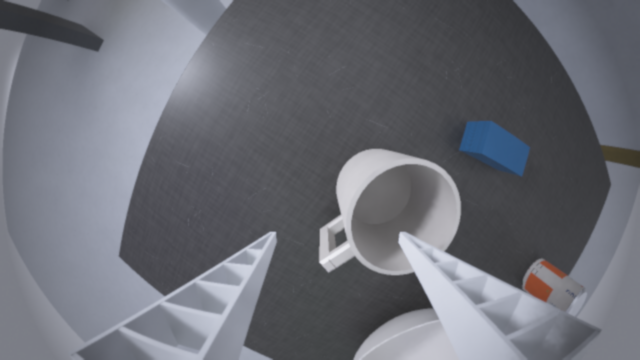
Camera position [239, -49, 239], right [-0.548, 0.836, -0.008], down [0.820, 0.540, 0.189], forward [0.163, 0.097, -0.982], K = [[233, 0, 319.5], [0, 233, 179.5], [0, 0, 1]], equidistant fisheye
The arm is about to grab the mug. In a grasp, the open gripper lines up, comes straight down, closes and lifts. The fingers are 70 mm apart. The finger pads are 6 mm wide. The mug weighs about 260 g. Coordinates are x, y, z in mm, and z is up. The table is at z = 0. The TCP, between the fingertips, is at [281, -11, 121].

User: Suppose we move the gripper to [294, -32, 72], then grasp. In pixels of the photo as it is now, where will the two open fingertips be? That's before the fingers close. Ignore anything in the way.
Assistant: [257, 208] and [348, 210]

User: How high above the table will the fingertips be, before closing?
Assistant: 72 mm

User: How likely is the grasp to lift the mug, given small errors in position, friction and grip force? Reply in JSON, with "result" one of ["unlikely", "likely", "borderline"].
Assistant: {"result": "borderline"}

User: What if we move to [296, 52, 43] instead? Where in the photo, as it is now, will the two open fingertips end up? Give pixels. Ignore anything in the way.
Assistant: [342, 247] and [412, 245]

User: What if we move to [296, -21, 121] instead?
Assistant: [249, 246] and [370, 248]

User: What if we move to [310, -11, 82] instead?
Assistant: [267, 243] and [359, 245]
